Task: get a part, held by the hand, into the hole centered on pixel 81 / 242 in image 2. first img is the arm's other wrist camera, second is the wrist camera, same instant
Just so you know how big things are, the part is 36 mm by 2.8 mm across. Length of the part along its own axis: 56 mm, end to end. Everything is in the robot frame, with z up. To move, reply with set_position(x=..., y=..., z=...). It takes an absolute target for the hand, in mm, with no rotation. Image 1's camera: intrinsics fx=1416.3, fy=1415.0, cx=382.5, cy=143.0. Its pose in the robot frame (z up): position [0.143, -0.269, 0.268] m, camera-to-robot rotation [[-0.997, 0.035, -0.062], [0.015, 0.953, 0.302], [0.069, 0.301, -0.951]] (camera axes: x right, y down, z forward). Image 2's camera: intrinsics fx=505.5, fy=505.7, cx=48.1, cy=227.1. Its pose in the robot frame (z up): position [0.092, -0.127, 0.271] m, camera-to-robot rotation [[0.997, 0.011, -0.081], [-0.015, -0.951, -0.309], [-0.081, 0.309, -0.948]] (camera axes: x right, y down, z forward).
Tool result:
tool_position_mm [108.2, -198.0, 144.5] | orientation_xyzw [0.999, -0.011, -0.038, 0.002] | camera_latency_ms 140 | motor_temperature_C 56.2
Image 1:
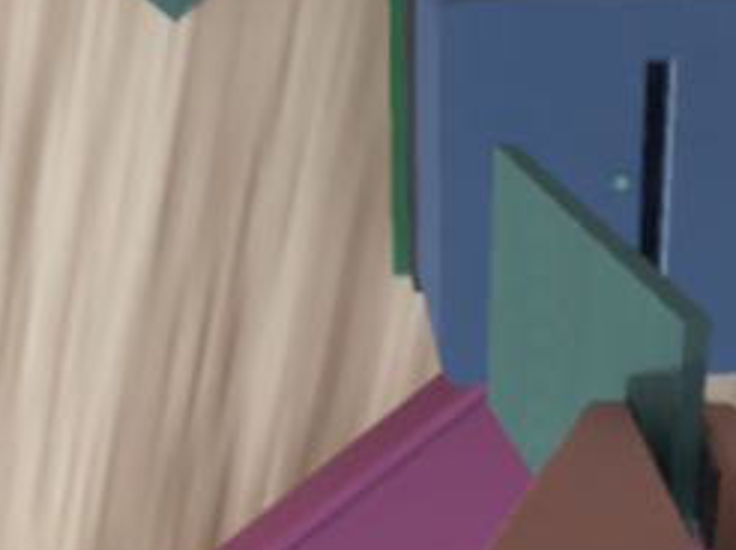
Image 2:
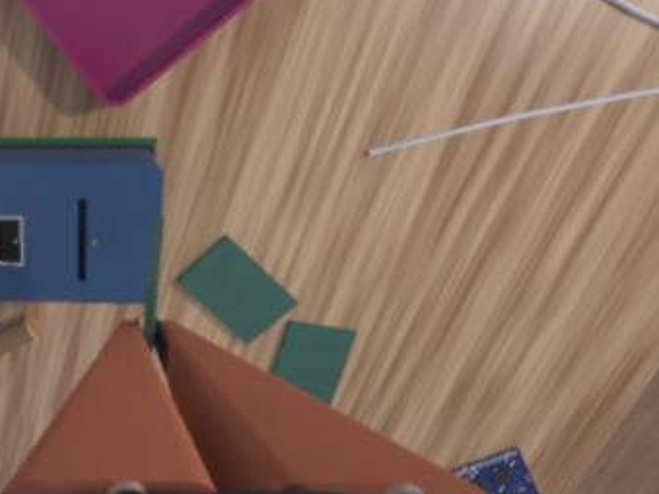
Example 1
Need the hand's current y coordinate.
-198.0
